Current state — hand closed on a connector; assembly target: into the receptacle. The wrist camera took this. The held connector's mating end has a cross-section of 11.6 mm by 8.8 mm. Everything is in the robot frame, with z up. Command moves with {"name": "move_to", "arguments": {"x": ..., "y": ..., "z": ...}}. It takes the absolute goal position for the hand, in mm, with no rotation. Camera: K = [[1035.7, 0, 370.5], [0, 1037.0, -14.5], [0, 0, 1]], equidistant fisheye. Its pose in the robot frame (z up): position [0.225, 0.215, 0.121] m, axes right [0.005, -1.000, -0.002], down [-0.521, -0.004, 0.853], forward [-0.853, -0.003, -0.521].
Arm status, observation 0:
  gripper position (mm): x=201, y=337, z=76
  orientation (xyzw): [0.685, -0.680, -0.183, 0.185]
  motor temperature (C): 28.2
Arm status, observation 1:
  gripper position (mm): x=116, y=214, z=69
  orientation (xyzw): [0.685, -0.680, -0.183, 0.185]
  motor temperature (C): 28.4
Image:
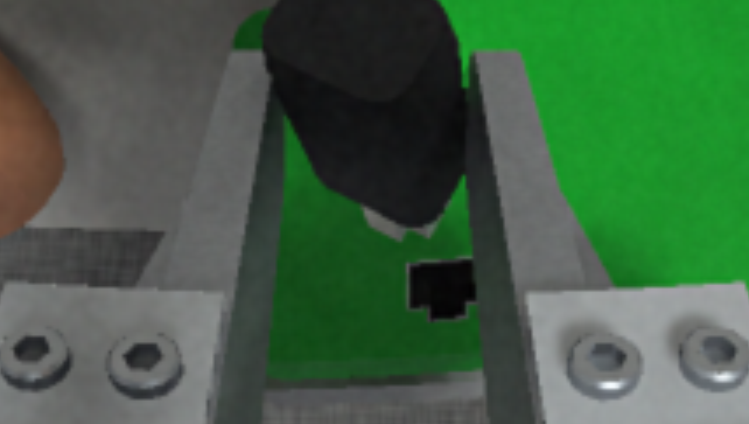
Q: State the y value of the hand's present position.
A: 214 mm
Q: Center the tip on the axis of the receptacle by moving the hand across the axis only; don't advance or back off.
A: {"name": "move_to", "arguments": {"x": 116, "y": 214, "z": 74}}
